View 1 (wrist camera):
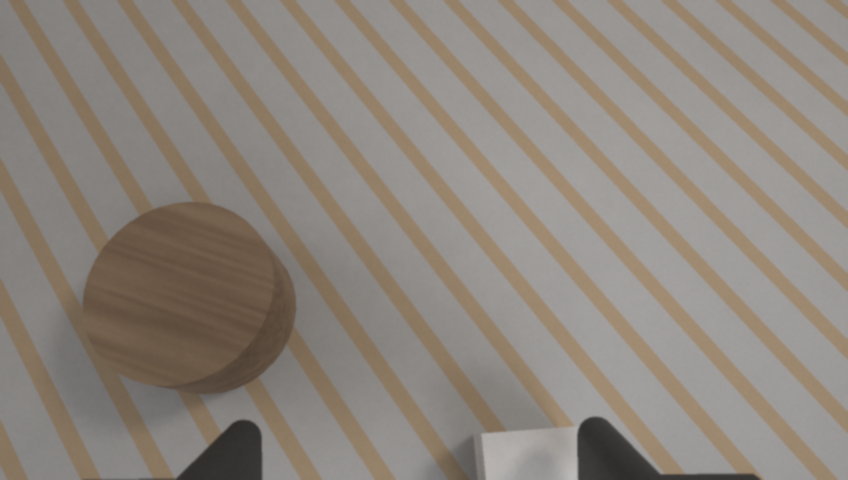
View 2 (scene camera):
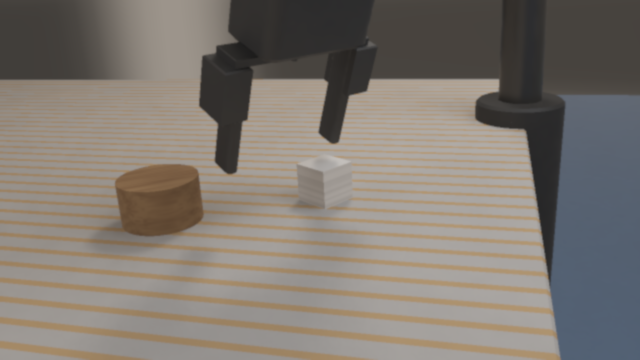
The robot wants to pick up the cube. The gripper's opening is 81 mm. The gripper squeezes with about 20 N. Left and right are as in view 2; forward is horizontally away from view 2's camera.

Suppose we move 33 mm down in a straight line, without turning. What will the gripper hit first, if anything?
The cube
